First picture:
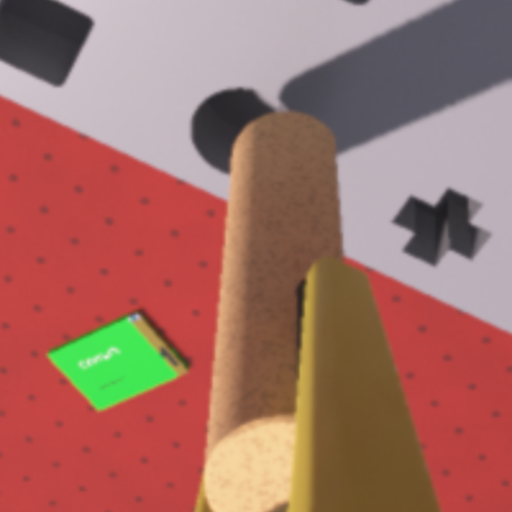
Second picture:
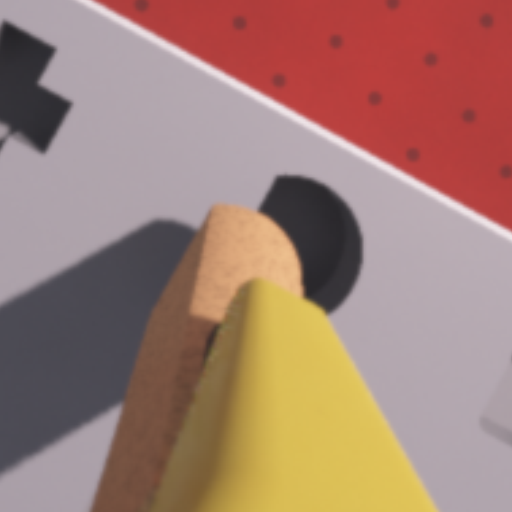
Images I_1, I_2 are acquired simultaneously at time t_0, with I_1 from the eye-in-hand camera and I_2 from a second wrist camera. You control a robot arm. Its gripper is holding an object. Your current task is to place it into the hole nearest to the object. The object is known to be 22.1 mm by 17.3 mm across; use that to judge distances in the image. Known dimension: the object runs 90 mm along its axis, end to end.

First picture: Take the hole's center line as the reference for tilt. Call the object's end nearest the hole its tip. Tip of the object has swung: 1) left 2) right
1

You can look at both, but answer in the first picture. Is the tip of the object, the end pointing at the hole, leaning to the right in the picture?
No

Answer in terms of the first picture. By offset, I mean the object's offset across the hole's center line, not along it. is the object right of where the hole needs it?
yes

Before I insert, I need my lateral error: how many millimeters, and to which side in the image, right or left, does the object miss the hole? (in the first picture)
10 mm, right

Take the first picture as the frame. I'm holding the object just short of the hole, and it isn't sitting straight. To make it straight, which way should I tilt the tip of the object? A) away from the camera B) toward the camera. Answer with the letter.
B

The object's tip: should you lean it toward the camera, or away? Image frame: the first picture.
toward

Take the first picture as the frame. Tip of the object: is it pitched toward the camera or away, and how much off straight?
Away, 8°

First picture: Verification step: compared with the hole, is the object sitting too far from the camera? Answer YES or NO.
NO

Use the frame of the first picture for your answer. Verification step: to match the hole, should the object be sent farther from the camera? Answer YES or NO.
YES
